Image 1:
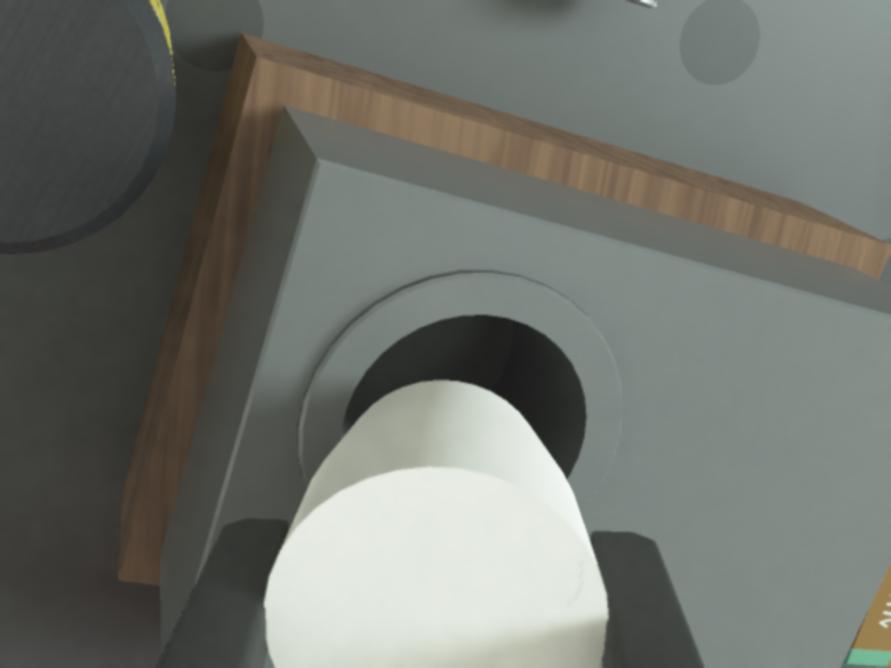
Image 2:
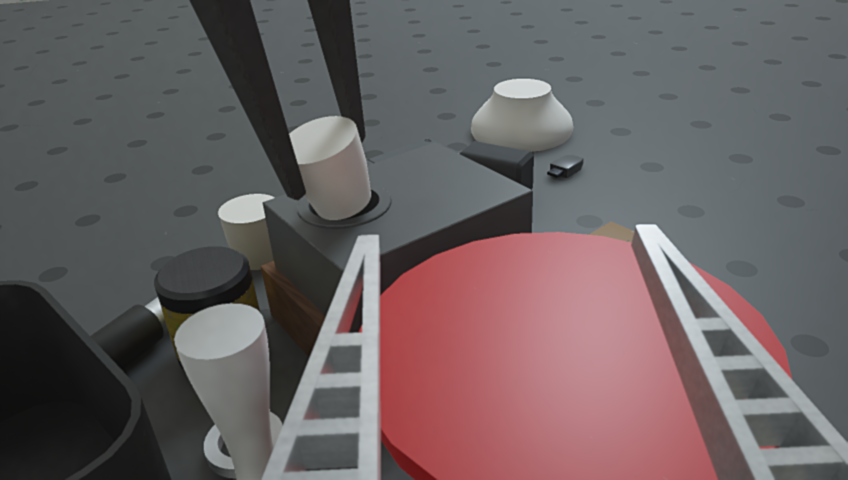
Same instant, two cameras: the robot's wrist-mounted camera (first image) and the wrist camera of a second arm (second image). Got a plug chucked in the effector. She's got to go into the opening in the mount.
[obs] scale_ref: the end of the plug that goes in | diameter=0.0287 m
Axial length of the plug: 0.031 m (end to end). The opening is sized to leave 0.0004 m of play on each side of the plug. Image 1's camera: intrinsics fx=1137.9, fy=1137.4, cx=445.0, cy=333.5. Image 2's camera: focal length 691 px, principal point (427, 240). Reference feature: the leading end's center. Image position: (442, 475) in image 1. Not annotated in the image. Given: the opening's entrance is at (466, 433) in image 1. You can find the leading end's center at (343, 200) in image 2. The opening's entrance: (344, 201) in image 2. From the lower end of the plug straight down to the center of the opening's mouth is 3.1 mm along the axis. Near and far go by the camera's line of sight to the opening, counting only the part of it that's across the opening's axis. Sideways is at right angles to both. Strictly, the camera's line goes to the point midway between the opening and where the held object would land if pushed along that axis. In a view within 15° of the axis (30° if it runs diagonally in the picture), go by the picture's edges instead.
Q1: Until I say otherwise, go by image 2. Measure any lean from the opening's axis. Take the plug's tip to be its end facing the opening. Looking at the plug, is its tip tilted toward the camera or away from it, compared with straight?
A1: away
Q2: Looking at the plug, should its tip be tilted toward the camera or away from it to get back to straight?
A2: toward
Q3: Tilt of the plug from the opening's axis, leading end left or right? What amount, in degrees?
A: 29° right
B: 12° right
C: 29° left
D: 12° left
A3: B
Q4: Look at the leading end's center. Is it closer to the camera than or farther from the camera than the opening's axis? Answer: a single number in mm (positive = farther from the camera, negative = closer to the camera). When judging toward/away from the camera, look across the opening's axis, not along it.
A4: -5.0
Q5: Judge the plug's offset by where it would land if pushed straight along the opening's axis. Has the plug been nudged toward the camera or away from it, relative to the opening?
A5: Toward it
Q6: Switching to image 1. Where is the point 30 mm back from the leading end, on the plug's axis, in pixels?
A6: (435, 620)
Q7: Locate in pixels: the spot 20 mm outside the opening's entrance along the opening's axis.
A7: (516, 519)
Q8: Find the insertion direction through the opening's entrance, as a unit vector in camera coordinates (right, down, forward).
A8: [-0.23, -0.35, 0.91]
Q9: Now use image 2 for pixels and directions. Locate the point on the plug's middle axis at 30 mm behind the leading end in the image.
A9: (318, 140)
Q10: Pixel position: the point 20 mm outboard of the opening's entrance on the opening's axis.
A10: (338, 157)
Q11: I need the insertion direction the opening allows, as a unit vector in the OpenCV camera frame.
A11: [0.05, 0.85, 0.52]
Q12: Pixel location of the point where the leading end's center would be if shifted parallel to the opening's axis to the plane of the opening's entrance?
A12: (344, 207)
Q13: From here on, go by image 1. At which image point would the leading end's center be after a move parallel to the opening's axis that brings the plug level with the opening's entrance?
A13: (436, 463)
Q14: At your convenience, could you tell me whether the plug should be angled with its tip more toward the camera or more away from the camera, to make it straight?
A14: Toward
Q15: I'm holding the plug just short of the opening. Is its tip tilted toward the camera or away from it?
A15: Away from the camera.
